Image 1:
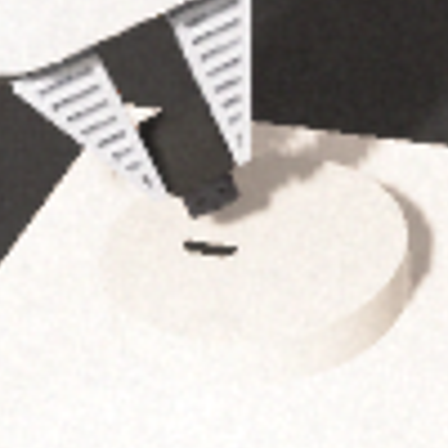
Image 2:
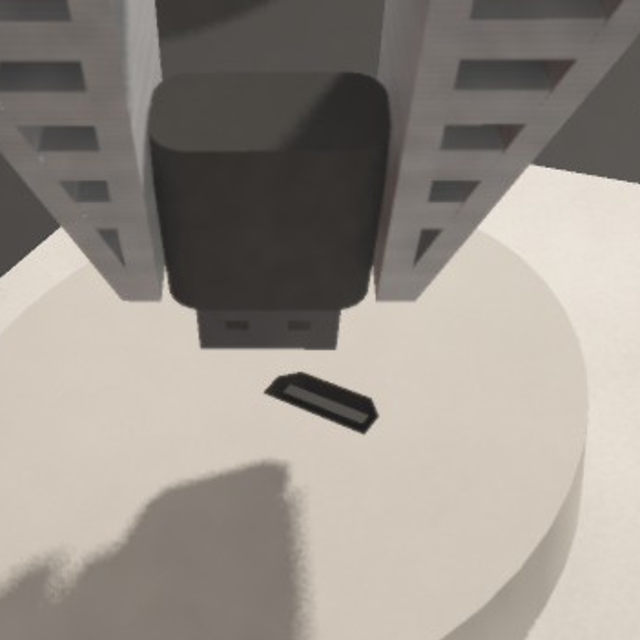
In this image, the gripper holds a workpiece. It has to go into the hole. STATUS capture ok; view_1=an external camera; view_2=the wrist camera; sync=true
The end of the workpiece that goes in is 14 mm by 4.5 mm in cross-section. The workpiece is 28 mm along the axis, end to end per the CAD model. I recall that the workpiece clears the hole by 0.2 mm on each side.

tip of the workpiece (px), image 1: (216, 206)
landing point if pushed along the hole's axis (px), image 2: (291, 408)
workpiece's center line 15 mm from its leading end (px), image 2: (268, 230)
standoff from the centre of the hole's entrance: 12 mm
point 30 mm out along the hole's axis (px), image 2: (263, 171)
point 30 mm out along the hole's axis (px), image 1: (191, 152)
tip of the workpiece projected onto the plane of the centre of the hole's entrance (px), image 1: (222, 243)
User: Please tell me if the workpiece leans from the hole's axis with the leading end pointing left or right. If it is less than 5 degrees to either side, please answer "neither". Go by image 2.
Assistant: left
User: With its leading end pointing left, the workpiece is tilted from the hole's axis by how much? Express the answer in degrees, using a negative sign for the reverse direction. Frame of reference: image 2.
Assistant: 11
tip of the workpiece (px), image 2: (268, 333)
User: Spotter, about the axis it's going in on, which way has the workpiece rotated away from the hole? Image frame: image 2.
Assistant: Counterclockwise
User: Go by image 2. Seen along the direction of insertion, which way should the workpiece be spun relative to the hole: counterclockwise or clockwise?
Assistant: It should be spun clockwise.
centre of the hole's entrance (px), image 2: (323, 398)
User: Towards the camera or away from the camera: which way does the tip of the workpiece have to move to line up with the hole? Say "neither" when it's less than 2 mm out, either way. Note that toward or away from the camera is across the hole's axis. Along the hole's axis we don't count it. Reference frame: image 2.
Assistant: neither
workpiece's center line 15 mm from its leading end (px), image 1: (192, 157)
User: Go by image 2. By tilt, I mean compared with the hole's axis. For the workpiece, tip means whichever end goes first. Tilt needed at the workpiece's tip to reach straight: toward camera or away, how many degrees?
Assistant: Toward, 13°
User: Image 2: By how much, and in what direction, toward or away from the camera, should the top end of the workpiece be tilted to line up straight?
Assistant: 13° away from the camera
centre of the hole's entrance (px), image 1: (209, 249)
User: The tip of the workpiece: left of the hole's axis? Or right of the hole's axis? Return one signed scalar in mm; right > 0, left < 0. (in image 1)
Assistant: 4
